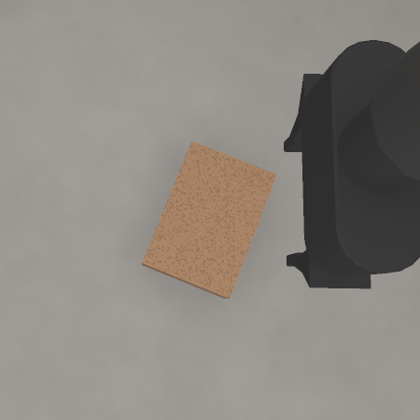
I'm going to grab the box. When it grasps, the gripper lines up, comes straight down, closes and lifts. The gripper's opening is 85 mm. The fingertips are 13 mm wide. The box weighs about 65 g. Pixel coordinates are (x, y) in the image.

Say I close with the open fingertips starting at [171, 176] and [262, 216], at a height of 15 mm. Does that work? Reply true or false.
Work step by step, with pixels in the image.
Way in: clear.
The fingers overlap it by 16 mm from their tips.
Width at the pads: 75 mm
Once gripped, the pads press on it head-on.
Weight: about 65 g
Center of mass: [207, 220], 22 mm horizontally from the middle of where it's gripped
The pads can hold that.
Answer: true
